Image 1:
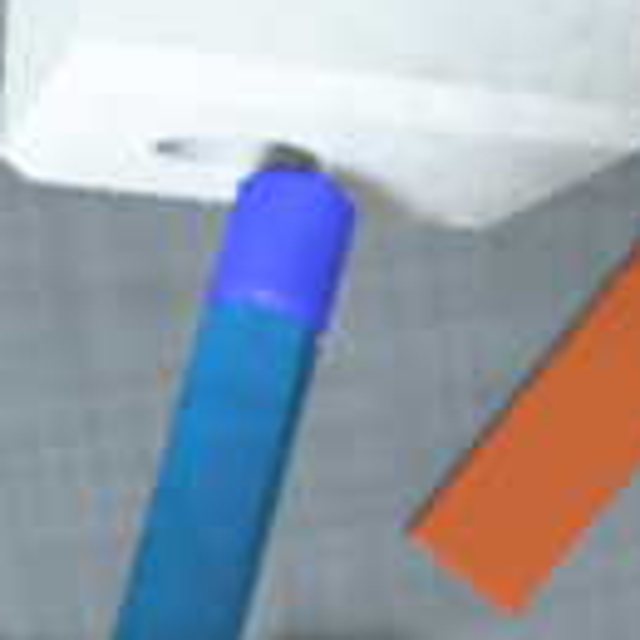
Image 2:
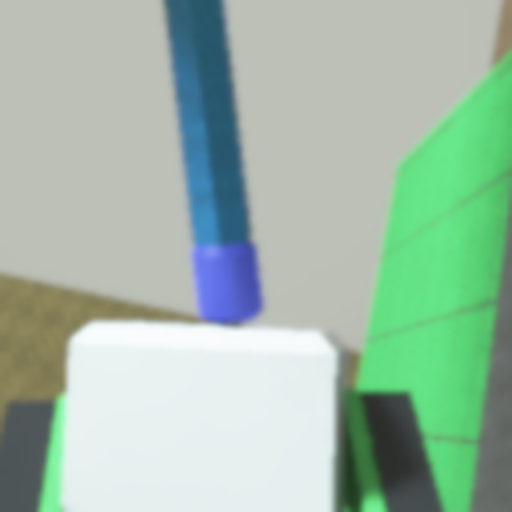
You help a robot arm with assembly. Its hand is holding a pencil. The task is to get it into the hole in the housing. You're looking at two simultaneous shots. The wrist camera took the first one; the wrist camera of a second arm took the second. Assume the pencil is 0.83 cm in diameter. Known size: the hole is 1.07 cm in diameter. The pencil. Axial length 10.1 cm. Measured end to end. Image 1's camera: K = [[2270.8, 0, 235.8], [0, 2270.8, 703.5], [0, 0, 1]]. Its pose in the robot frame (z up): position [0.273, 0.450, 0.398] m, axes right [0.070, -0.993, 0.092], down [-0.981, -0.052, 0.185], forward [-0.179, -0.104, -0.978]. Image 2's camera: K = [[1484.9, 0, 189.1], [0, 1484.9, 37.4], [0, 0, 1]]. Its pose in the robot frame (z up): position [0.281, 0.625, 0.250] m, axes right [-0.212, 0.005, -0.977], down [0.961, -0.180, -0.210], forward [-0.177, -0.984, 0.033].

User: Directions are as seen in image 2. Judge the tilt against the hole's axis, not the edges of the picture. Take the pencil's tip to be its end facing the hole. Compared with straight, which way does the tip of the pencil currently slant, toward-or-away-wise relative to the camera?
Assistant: Away from the camera
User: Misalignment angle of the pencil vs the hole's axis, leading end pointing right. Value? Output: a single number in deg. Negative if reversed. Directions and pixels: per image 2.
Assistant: 9
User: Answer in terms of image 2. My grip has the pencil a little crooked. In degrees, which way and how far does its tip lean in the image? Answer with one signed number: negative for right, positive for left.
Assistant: -9°
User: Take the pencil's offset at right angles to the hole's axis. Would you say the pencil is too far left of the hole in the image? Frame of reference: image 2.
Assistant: No
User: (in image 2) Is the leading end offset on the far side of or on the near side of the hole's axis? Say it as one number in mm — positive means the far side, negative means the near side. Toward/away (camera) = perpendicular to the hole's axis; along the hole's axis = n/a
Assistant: 4.9
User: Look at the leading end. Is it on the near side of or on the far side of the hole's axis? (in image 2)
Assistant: far side
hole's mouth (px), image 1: (233, 156)
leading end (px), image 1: (300, 188)
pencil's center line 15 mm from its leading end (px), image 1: (243, 396)
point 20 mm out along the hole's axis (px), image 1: (217, 460)
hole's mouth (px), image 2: (214, 328)
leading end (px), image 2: (232, 318)
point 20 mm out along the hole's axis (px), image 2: (220, 167)
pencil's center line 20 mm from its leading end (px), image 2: (213, 163)
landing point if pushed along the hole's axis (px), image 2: (232, 328)
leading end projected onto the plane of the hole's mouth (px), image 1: (301, 170)
